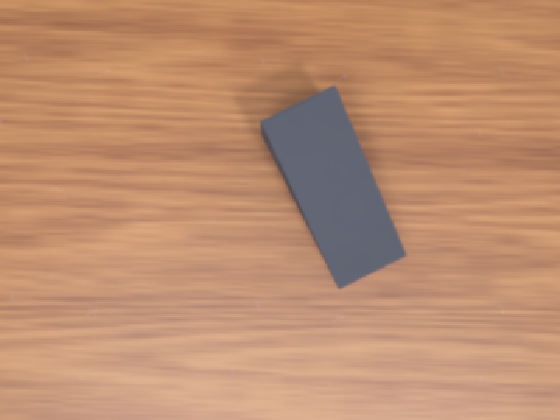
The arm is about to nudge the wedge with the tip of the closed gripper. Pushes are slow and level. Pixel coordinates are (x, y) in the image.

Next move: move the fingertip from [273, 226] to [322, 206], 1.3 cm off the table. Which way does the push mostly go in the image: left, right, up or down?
right

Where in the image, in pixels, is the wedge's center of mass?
[323, 169]

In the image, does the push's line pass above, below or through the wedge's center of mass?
Below it

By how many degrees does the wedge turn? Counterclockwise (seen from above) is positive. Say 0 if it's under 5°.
21
